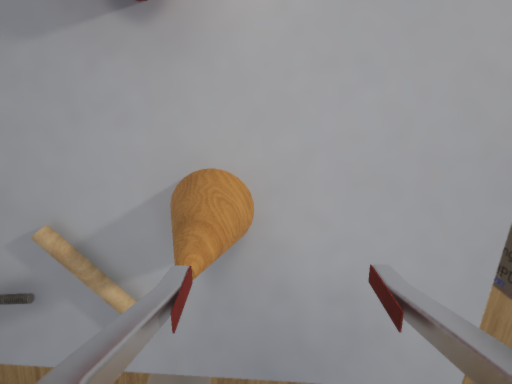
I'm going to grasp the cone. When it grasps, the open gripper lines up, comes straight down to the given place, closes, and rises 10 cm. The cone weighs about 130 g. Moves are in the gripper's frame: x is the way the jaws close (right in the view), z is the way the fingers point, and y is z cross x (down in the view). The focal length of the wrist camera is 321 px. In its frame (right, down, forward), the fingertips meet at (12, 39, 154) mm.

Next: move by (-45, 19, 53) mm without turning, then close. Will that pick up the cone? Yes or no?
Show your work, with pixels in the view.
Open fingertips: (141, 258) and (270, 257)
Their height above the table: 94 mm
Way in: clear.
The fingers overlap it by 22 mm from their tips.
Width at the pads: 23 mm
Once gripped, the pads press on it about 15° from head-on.
Weight: about 130 g
Center of mass: (206, 222), 1 mm horizontally from the middle of where it's gripped
The pads can hold that.
Answer: Yes
